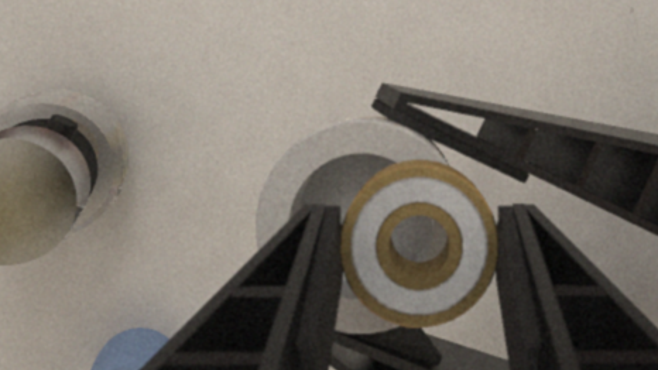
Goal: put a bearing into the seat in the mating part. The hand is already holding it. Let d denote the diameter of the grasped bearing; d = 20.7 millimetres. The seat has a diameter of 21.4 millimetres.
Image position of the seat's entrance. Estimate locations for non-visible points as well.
(360, 226)
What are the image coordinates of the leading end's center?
(419, 233)
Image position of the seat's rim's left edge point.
(288, 226)
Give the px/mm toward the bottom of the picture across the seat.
6.9
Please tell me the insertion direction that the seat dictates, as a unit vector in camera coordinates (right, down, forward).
[-0.01, 0.07, 1.00]
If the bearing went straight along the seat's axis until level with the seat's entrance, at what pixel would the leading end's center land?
(419, 226)
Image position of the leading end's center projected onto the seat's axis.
(357, 232)
